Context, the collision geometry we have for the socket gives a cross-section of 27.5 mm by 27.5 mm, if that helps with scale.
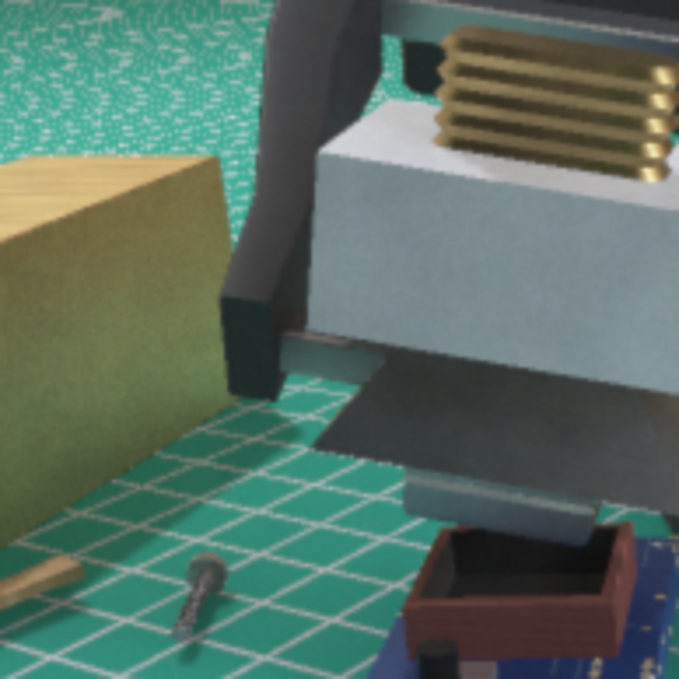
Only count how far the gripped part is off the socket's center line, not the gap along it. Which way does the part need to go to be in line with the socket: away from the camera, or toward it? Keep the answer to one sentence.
It needs to go away from the camera.

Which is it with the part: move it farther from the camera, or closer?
Move it farther from the camera, 5.5 mm.

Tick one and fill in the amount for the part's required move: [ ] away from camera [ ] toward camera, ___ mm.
Away from camera, 5.5 mm

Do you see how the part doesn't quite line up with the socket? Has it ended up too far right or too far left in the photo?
It's ended up too far left.

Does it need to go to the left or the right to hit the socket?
right

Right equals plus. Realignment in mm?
0.8 mm

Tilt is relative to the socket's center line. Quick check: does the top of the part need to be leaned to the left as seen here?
Yes.

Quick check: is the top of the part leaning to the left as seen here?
No.

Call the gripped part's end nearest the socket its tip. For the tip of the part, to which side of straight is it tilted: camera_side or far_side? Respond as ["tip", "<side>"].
["tip", "far_side"]
